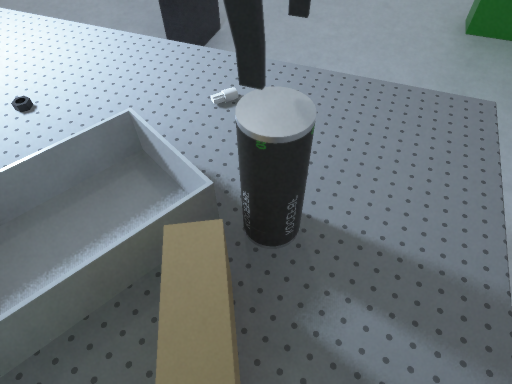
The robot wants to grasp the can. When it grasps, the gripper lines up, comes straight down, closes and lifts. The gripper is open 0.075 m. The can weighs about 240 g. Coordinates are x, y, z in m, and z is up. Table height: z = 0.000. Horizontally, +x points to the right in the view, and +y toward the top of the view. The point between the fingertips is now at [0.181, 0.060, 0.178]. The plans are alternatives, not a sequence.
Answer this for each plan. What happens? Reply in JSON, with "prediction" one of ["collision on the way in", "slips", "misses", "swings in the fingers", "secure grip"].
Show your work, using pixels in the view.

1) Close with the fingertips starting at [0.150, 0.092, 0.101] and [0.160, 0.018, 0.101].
Open fingertips: [233, 118] and [244, 190]
Their height above the table: 0.101 m
Way in: clear.
The fingers overlap it by 0.033 m from their tips.
They meet a corner or a slope.
That's too steep for friction to hold.
Answer: {"prediction": "slips"}

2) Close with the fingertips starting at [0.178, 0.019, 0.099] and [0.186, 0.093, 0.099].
Open fingertips: [271, 192] and [279, 119]
Their height above the table: 0.099 m
Way in: clear.
The fingers overlap it by 0.035 m from their tips.
Width at the pads: 0.052 m
Once gripped, the pads press on it head-on.
Weight: about 240 g
Center of mass: [273, 177], 0.002 m horizontally from the middle of where it's gripped
The pads can hold that.
Answer: {"prediction": "secure grip"}

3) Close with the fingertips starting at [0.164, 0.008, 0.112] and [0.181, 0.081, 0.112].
Open fingertips: [250, 192] and [274, 116]
Their height above the table: 0.112 m
Way in: a finger hits the can at [267, 90].
Answer: {"prediction": "collision on the way in"}

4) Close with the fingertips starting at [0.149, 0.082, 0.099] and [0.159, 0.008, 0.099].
Open fingertips: [232, 128] and [243, 204]
Their height above the table: 0.099 m
Way in: clear.
The fingers overlap it by 0.035 m from their tips.
They meet a corner or a slope.
That's too steep for friction to hold.
Answer: {"prediction": "slips"}

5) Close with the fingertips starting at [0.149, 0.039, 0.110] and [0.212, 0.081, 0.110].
Open fingertips: [229, 158] and [315, 117]
Their height above the table: 0.110 m
Way in: clear.
The fingers overlap it by 0.024 m from their tips.
Width at the pads: 0.052 m
Once gripped, the pads press on it head-on.
Weight: about 240 g
Center of mass: [273, 177], 0.000 m horizontally from the middle of where it's gripped
The pads can hold that.
Answer: {"prediction": "secure grip"}
